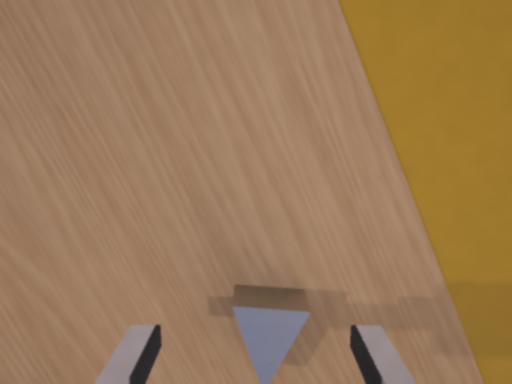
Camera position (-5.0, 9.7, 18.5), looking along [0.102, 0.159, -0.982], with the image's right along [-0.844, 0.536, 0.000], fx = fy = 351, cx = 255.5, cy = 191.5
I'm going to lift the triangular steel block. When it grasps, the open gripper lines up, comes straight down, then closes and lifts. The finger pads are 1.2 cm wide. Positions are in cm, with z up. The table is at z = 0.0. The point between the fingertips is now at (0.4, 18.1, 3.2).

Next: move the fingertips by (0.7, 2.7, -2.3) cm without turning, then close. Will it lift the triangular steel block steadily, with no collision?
Yes

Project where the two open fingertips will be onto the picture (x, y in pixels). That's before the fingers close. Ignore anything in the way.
(189, 353) and (351, 353)

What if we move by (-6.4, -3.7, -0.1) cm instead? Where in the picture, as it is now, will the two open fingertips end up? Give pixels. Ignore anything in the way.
(229, 202) and (432, 202)

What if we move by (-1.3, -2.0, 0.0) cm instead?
(158, 289) and (352, 290)
